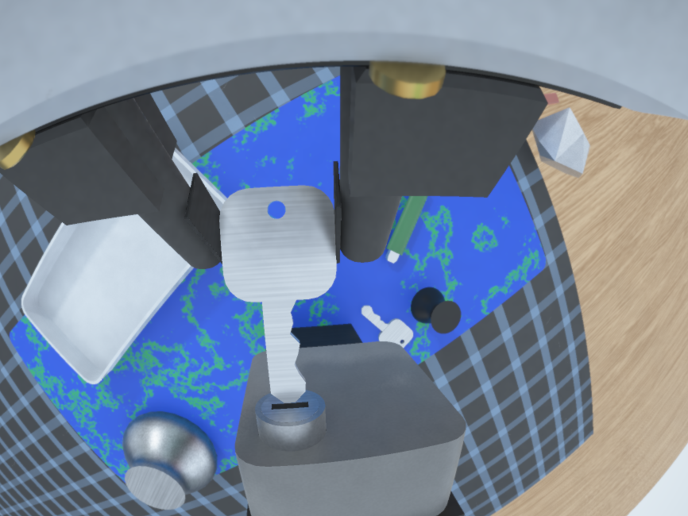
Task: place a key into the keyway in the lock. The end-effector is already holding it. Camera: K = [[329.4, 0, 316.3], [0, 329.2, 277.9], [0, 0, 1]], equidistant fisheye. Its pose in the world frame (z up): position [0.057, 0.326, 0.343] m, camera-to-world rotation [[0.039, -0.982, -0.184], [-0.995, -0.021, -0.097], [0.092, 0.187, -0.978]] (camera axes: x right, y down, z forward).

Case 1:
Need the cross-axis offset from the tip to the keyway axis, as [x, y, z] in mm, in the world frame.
[0.0, 0.0, 0.3]

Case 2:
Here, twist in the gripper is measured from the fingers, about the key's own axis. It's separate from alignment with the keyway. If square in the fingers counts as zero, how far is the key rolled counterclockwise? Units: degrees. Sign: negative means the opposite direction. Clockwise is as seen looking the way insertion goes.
7.3

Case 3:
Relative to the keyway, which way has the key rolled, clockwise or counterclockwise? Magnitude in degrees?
0.0 deg

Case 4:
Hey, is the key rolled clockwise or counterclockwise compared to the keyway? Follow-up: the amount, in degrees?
0.0 deg

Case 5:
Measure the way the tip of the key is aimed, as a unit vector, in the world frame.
[-1.00, -0.08, 0.00]

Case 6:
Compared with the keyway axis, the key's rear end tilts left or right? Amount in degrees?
Right, 0.2 deg

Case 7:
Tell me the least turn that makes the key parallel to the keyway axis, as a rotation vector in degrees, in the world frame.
[0, 0, 0]
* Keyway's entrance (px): (290, 405)
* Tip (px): (289, 400)
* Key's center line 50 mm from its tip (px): (276, 197)
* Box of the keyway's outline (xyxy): [271, 401, 308, 409]
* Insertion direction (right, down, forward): [0.04, 0.98, 0.19]
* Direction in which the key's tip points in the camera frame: [0.04, 0.98, 0.19]
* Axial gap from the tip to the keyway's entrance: 1 mm
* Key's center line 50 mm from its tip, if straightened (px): (275, 197)
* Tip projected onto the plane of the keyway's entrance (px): (290, 405)
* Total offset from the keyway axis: 0 mm
